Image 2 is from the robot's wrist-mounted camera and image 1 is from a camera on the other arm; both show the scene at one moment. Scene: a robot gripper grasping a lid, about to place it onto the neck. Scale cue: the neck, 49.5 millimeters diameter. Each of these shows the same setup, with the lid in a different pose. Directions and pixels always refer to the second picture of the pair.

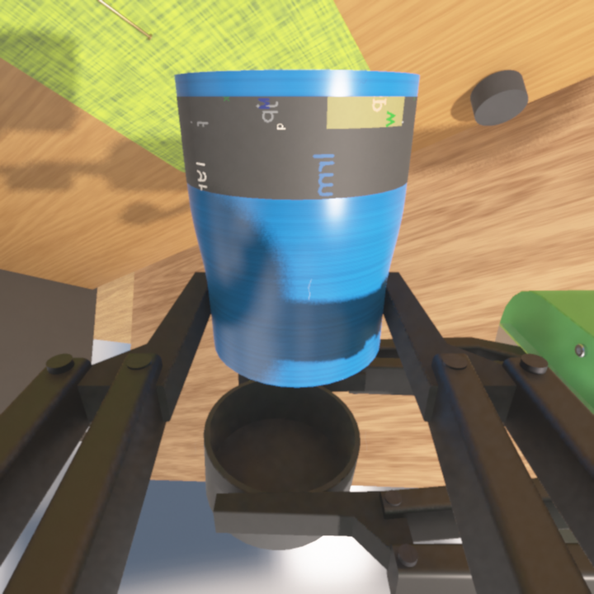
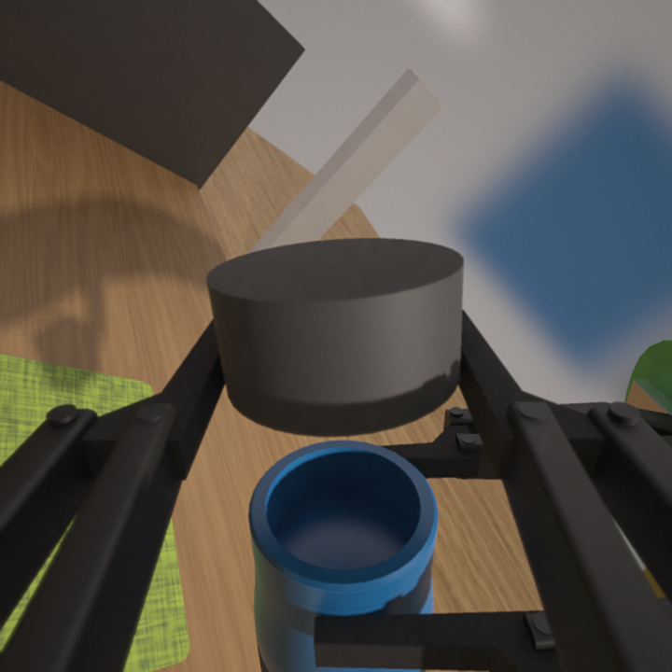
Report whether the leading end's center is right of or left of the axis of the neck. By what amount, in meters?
0.000 m
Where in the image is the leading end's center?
(342, 371)
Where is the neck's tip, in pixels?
(342, 499)

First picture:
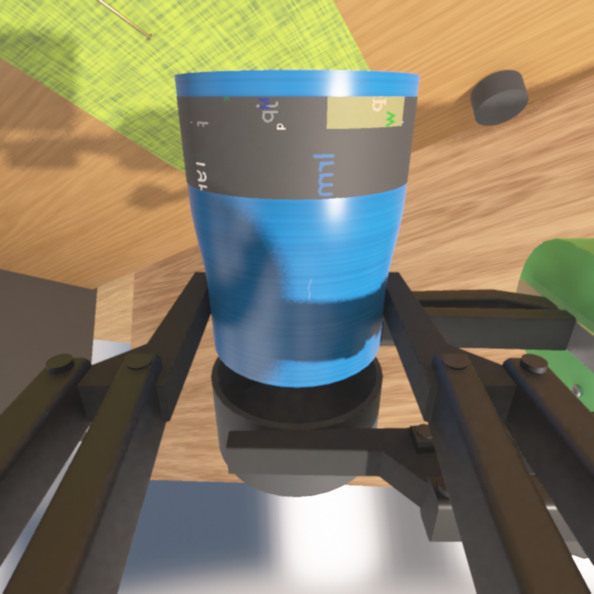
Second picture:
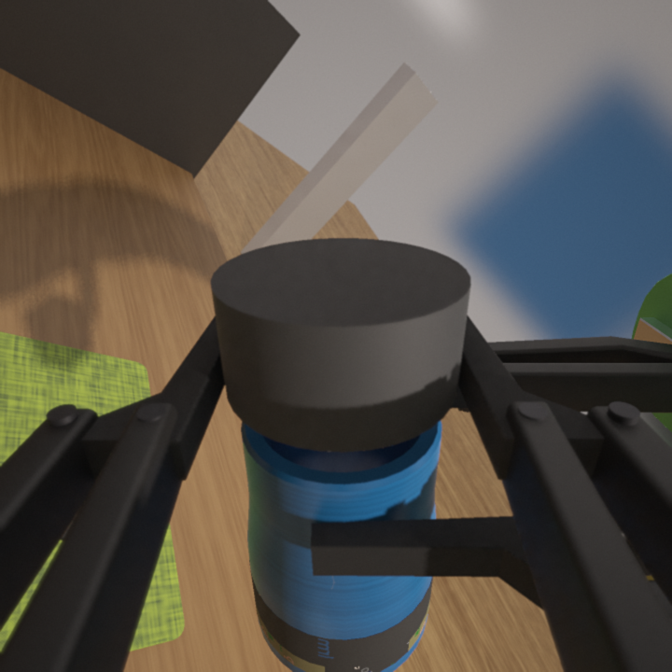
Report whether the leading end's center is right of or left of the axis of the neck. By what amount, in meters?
0.000 m
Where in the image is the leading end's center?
(340, 376)
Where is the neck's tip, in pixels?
(341, 413)

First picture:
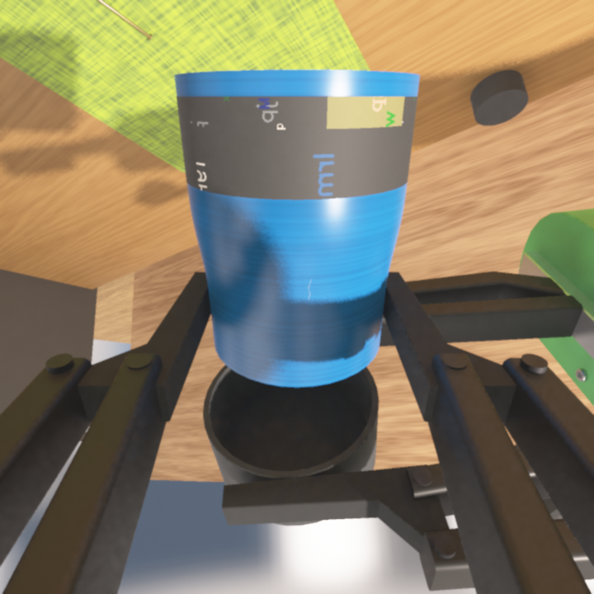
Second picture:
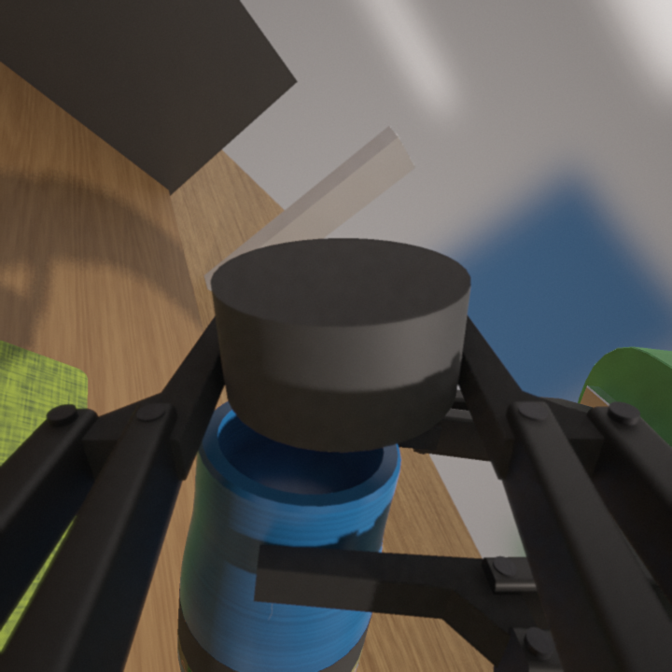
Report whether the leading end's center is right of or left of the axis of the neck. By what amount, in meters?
right, 0.007 m
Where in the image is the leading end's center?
(340, 376)
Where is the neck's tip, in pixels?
(302, 436)

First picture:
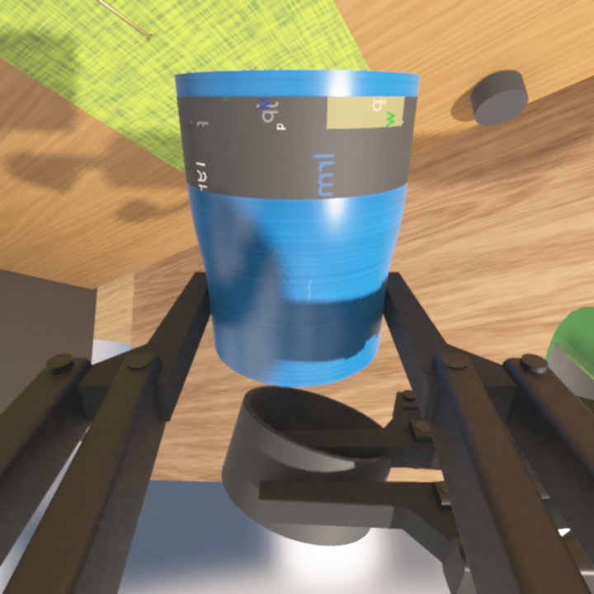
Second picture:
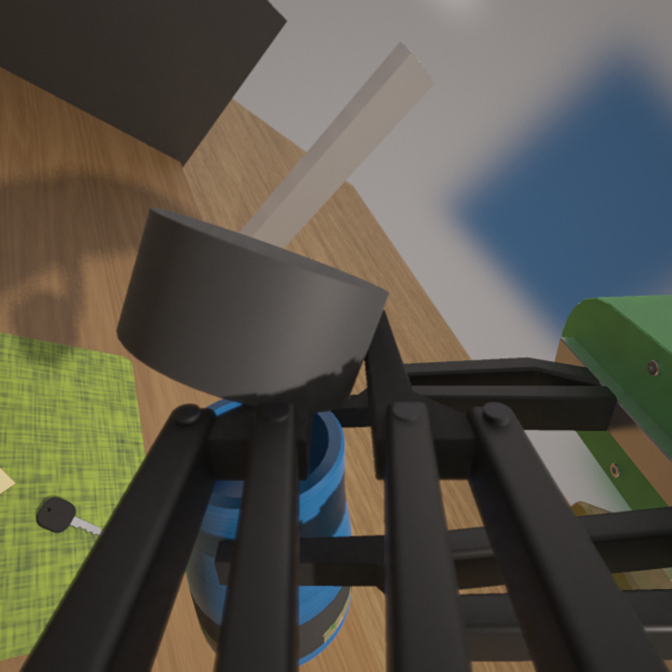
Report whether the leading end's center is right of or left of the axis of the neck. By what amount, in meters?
left, 0.002 m
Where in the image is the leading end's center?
(240, 358)
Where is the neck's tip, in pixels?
(257, 440)
